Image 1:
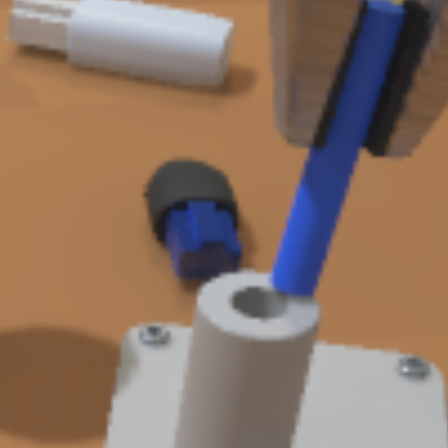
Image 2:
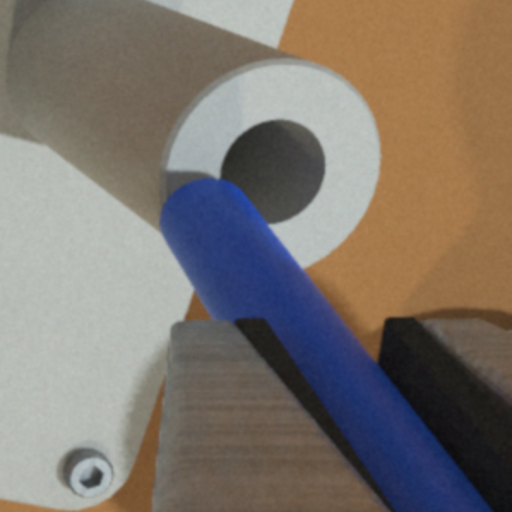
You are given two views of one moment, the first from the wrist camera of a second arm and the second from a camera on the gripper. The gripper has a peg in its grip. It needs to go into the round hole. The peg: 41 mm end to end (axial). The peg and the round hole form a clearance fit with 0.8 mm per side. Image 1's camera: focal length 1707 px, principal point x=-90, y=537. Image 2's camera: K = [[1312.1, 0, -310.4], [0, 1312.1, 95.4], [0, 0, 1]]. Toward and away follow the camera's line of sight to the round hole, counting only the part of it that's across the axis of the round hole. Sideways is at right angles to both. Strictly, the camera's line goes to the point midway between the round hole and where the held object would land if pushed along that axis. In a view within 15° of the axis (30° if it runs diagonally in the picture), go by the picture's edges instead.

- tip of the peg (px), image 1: x=292, y=285
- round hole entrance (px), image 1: x=259, y=303
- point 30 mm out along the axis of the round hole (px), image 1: x=296, y=111
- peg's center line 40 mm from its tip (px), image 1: x=378, y=11
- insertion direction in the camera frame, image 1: [-0.03, 0.76, 0.65]
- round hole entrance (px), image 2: x=272, y=172
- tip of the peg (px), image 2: x=204, y=218
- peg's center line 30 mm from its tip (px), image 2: x=371, y=460
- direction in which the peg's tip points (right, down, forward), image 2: [0.06, -0.35, 0.93]
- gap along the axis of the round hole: 0.0008 m
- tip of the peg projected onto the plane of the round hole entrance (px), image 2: x=200, y=215
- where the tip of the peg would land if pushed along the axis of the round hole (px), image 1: x=291, y=290
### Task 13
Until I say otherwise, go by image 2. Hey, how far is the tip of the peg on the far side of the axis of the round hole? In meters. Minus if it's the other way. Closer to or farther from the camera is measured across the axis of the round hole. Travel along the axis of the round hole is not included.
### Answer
-0.0030
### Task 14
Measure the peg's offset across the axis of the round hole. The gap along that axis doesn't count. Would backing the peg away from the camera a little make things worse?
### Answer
No
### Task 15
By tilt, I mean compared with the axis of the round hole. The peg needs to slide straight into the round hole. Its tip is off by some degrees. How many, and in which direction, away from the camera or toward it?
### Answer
3 degrees, away from the camera.
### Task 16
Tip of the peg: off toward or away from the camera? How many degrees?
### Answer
Away, 3°
